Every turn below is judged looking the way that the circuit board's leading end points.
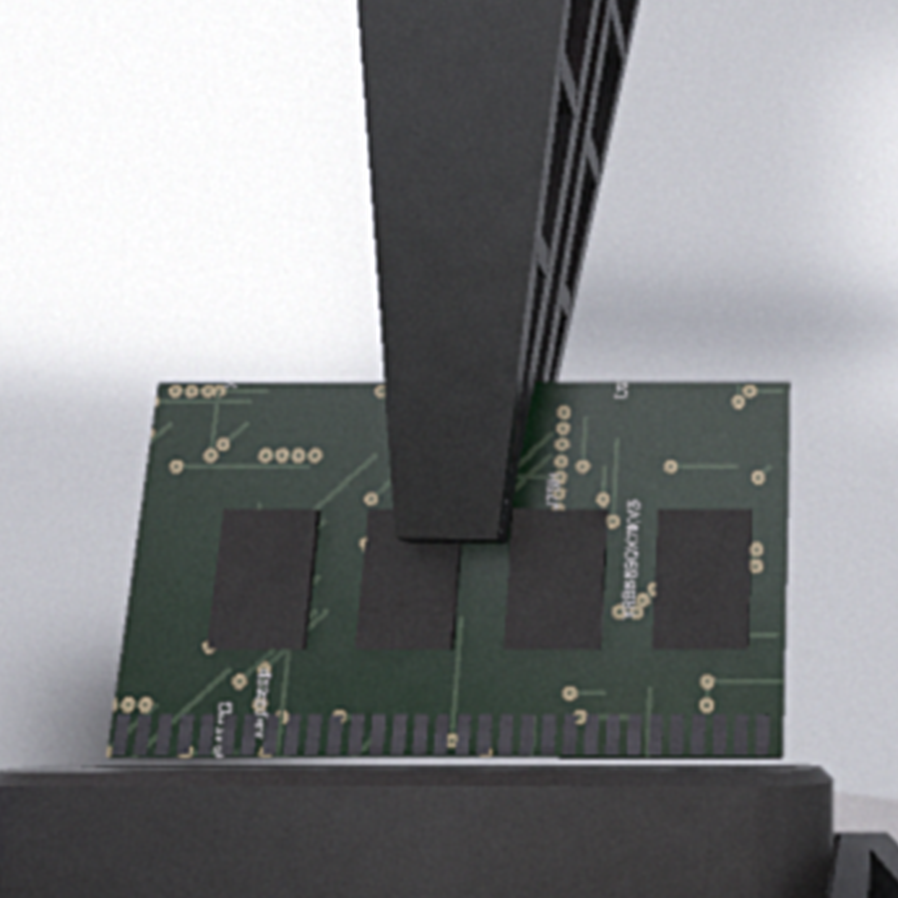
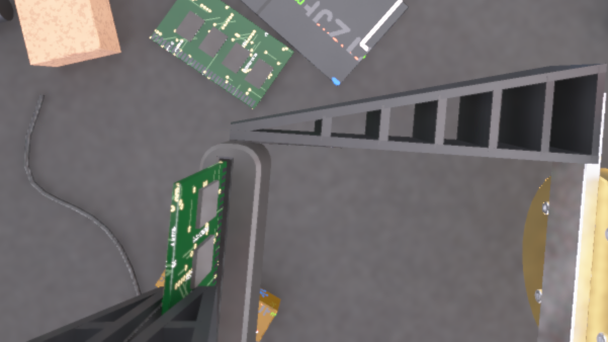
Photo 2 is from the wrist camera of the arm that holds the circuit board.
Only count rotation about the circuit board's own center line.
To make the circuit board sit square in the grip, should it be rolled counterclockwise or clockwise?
counterclockwise
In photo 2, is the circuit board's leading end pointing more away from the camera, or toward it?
away
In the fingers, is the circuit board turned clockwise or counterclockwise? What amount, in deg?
clockwise, 5°
